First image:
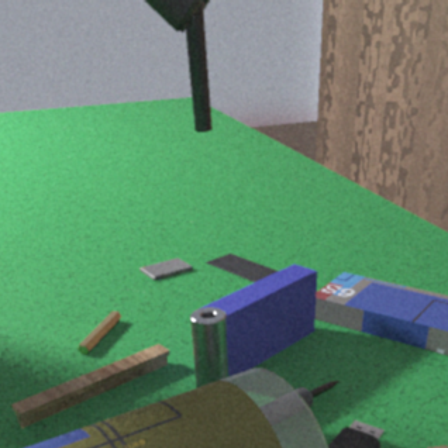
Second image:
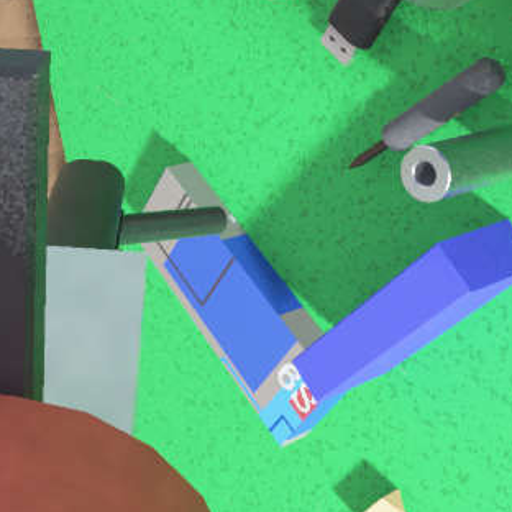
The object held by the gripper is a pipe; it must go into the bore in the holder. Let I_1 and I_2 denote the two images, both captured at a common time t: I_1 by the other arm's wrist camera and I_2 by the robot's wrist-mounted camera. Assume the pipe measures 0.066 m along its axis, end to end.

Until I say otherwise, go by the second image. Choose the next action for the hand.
Tilt the pipe's back end 6 deg toward the bottom of the picture and 4 deg to the far side, pivoting on its leading end. Shift the pipe 0.0020 m toward the bottom of the picture and 0.0018 m to the near side. Then slide it straight in.
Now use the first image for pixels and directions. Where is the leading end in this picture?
[203, 129]
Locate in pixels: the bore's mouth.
[208, 314]
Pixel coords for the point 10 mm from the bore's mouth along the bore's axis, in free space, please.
[206, 293]
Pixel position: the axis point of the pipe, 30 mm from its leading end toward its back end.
[195, 32]
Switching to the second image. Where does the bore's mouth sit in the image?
[423, 174]
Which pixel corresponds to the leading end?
[216, 220]
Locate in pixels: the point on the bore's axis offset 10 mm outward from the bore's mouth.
[400, 180]
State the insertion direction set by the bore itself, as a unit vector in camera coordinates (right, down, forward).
[0.80, -0.17, 0.57]
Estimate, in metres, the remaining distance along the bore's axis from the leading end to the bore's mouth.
0.0738 m
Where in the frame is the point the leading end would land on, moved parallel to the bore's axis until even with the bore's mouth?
[416, 168]
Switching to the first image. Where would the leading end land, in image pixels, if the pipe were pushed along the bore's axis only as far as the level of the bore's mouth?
[213, 315]
